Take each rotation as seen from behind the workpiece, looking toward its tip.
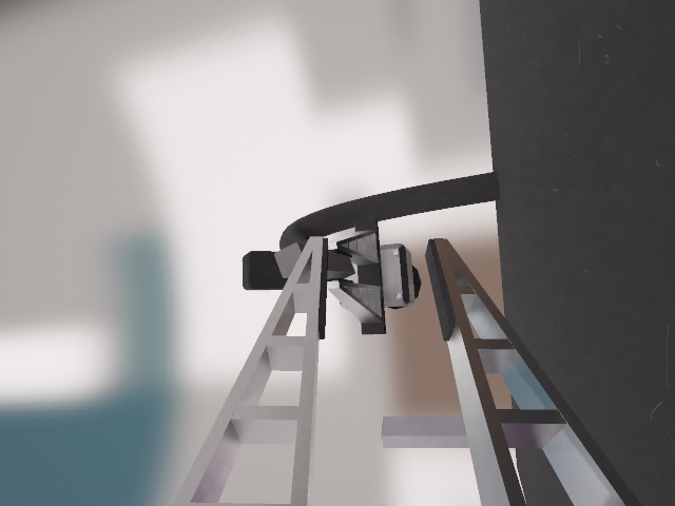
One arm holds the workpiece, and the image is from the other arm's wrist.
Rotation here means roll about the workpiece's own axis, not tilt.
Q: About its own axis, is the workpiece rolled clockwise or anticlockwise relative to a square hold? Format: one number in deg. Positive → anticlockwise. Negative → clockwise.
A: -19

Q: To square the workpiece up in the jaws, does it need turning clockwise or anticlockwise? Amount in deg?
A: Anticlockwise, 19°
